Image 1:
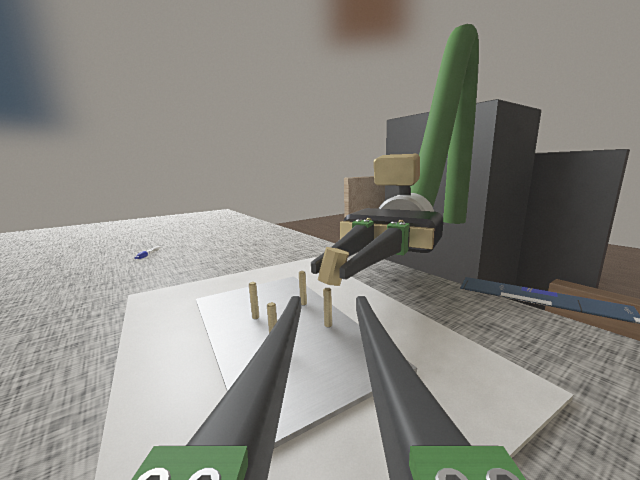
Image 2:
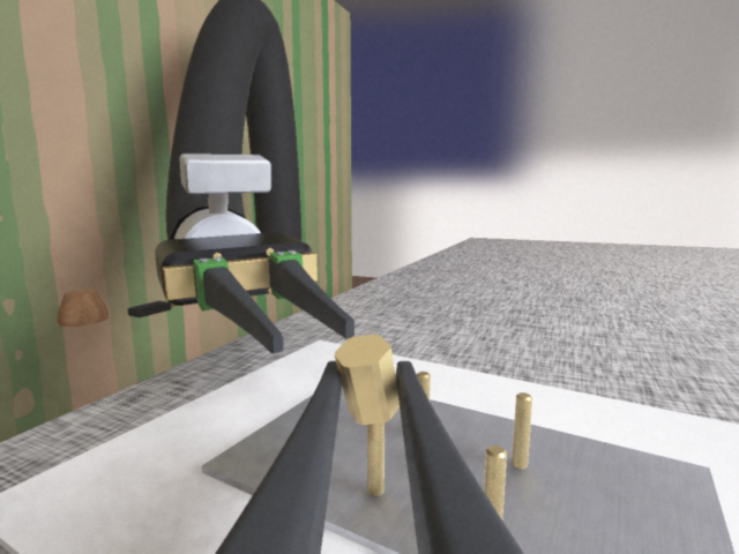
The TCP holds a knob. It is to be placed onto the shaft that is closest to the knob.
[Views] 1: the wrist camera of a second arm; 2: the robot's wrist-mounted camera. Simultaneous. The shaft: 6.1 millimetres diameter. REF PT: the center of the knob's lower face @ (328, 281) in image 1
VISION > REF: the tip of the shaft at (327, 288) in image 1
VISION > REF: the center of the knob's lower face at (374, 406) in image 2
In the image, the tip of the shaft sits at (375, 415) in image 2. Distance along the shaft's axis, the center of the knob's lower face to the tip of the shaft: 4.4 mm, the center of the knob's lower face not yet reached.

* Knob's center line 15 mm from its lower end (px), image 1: (334, 261)
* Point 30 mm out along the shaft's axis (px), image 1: (326, 247)
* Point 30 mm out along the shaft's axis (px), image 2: (376, 331)
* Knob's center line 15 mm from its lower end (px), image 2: (366, 370)
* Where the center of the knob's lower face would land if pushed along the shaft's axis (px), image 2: (374, 418)
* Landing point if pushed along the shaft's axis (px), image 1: (329, 287)

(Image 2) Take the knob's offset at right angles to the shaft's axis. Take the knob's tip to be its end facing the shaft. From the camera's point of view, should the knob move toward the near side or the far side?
Toward the far side.

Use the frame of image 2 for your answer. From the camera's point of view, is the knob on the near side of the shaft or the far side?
The near side.

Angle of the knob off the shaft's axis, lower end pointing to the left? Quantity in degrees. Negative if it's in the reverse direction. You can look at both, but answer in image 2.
-10

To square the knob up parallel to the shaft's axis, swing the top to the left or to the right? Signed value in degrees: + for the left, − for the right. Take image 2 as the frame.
-10

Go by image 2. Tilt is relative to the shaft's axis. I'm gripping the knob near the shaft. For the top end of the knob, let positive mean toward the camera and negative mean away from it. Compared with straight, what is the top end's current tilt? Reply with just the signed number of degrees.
15

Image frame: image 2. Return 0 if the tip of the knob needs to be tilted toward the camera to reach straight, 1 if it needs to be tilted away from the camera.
0

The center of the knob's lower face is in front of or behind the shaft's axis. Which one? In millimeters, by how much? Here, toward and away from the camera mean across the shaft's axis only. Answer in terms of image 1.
1.7 mm behind

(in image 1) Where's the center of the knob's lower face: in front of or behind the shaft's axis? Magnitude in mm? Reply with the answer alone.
1.7 mm behind
